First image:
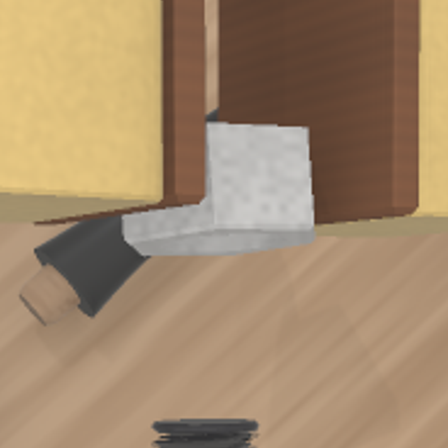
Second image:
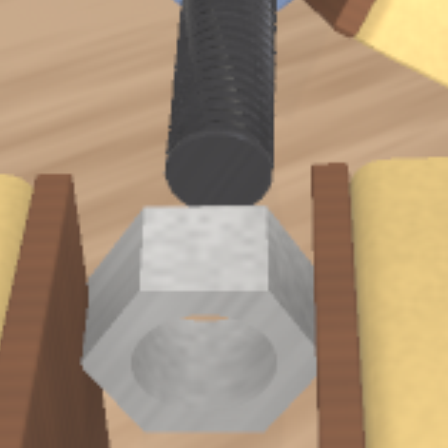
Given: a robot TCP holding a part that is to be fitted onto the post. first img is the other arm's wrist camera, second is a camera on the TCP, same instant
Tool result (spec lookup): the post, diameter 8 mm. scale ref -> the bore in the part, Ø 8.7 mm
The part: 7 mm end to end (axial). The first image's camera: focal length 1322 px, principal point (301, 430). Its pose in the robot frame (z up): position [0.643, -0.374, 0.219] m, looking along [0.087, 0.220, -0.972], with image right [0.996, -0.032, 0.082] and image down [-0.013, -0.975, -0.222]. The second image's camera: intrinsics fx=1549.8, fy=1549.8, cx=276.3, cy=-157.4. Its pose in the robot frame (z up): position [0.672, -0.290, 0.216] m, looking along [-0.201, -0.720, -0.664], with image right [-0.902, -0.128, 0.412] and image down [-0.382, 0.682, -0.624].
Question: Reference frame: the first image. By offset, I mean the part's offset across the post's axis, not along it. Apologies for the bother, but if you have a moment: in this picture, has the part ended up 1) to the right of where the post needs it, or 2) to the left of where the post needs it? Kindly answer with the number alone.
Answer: 1
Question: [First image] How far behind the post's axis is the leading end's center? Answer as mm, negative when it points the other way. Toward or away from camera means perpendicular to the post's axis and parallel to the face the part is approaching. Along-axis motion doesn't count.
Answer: -2.2
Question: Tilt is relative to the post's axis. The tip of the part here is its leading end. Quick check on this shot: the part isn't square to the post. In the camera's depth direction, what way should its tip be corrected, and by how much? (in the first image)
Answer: Away from the camera, 3°
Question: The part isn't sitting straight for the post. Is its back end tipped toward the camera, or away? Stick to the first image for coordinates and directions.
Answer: Away
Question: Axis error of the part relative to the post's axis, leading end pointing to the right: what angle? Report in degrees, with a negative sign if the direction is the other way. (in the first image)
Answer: 4
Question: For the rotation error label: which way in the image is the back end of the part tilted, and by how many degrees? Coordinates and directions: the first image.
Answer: Left, 4°
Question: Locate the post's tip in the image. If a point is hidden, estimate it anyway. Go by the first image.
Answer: (205, 421)
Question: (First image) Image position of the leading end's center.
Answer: (223, 243)
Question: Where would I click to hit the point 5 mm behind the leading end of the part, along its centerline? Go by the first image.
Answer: (218, 171)
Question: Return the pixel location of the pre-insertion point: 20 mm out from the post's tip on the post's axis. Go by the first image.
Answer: (201, 140)
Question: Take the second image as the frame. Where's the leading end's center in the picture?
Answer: (206, 274)
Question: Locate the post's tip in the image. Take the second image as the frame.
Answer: (218, 175)
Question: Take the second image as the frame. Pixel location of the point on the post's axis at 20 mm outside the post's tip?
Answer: (205, 398)
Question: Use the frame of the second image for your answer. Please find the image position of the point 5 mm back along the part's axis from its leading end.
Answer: (204, 339)
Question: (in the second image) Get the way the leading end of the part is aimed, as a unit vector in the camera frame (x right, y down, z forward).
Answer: [-0.02, -0.55, 0.84]
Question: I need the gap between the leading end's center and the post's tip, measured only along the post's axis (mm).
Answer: 12.5
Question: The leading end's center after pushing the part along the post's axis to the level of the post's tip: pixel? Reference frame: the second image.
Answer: (214, 145)
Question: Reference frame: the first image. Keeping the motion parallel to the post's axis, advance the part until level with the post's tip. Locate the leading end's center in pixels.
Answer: (225, 422)
